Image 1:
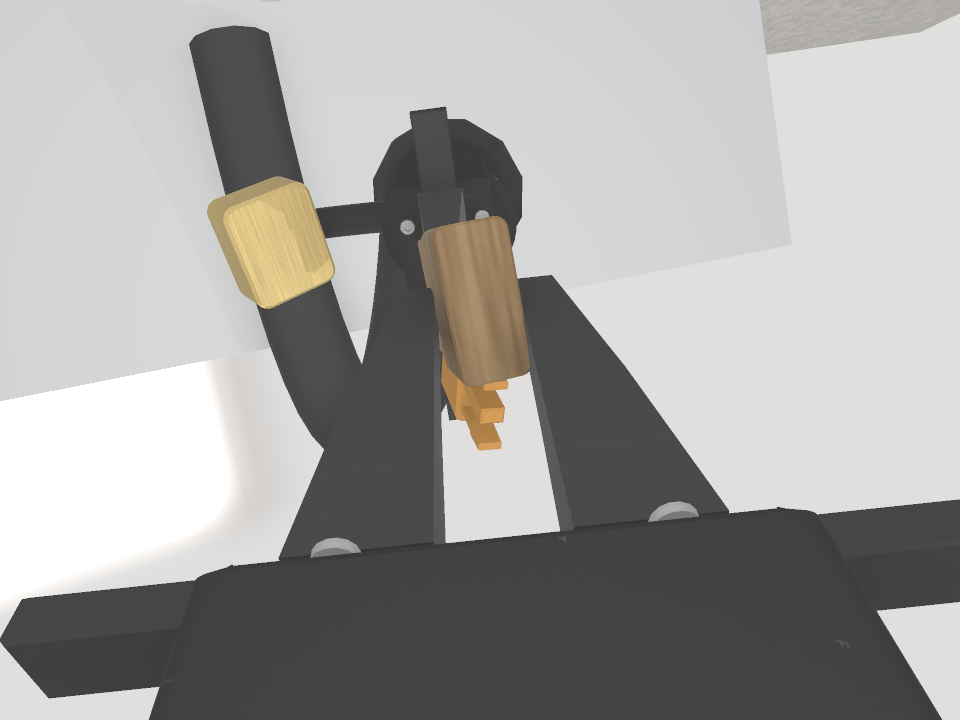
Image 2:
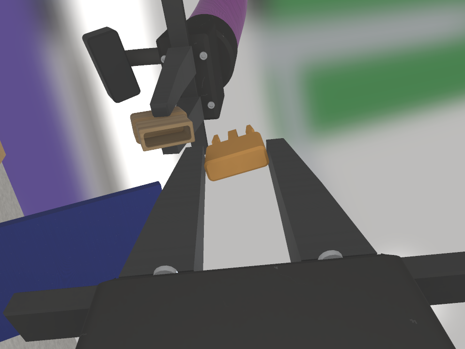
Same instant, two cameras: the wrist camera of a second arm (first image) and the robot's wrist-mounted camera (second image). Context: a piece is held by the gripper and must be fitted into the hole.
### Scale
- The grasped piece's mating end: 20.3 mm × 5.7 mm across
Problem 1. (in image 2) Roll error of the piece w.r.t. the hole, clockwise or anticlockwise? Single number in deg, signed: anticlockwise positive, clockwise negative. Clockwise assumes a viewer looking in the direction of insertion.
12

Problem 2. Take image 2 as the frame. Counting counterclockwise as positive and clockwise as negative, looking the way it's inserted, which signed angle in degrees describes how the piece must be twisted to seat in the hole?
-12°

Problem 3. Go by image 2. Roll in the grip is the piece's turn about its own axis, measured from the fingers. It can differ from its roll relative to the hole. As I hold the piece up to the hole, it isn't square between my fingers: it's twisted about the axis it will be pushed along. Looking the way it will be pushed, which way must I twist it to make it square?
Clockwise

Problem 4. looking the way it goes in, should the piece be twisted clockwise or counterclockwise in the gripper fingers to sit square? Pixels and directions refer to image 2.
clockwise

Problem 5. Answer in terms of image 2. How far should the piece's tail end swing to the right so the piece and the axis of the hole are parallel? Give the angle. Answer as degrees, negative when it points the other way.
18

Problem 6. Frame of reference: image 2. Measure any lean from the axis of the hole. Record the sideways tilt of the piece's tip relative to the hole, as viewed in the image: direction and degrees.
Right, 18°

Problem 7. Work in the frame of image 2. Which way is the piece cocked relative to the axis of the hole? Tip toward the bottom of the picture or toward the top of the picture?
up

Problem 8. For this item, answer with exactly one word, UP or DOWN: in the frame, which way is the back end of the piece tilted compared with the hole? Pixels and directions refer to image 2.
DOWN

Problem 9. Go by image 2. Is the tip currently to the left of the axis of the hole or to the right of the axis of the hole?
right

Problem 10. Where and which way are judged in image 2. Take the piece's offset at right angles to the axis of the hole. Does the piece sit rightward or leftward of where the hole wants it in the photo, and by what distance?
Rightward, 30.7 mm

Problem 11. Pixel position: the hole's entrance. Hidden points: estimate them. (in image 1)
(451, 292)

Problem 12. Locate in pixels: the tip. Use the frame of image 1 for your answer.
(492, 416)

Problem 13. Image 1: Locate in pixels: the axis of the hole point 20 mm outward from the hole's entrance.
(437, 288)

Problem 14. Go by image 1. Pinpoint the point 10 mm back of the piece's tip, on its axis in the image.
(482, 395)

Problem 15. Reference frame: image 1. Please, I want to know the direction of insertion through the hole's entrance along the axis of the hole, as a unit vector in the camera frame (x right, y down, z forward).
[0.20, 0.15, -0.97]

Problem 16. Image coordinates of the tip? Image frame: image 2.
(233, 135)

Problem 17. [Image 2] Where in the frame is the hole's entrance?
(168, 136)

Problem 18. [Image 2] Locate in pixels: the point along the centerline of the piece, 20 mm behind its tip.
(235, 149)

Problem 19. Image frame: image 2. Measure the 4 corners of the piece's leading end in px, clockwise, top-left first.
(213, 135), (250, 124), (253, 135), (217, 146)

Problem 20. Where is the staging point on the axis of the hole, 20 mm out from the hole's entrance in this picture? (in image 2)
(176, 148)

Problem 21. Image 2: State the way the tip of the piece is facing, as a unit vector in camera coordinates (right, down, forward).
[-0.03, -0.40, 0.92]

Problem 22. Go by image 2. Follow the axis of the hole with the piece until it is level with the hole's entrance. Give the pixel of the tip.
(231, 133)

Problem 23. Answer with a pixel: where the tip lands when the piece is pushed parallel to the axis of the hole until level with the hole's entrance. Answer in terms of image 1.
(496, 420)
